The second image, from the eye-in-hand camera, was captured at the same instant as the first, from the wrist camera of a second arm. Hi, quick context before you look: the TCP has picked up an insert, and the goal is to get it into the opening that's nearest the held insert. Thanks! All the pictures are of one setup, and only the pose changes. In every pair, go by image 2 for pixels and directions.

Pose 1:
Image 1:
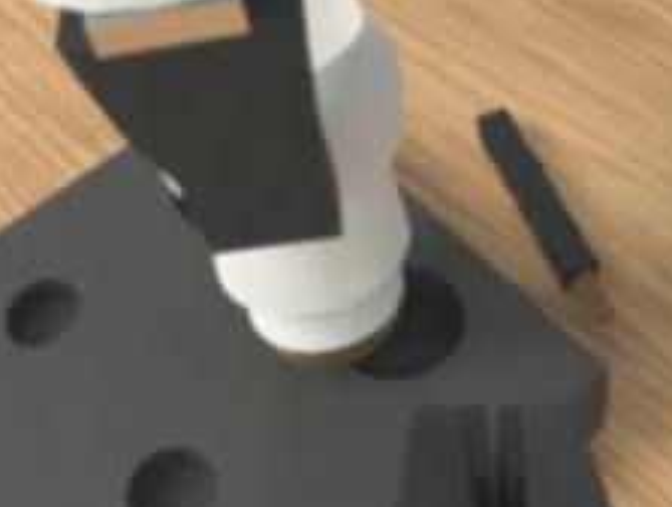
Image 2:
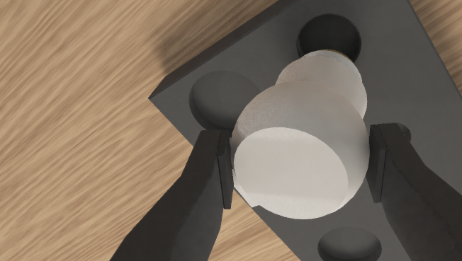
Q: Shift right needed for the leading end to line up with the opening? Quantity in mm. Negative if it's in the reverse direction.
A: -0.1

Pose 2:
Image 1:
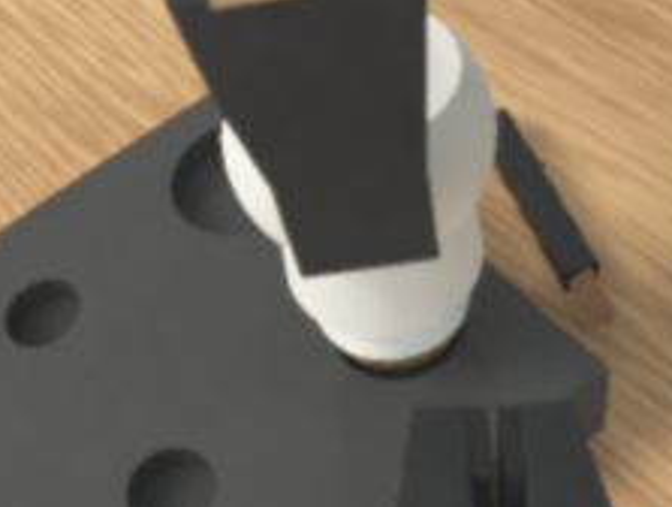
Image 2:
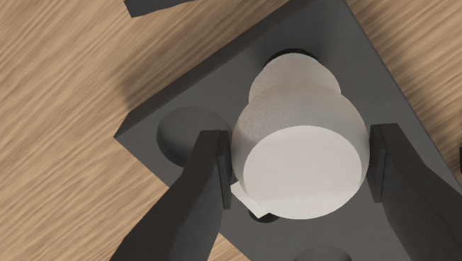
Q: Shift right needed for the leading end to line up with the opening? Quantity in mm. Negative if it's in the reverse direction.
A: 0.0
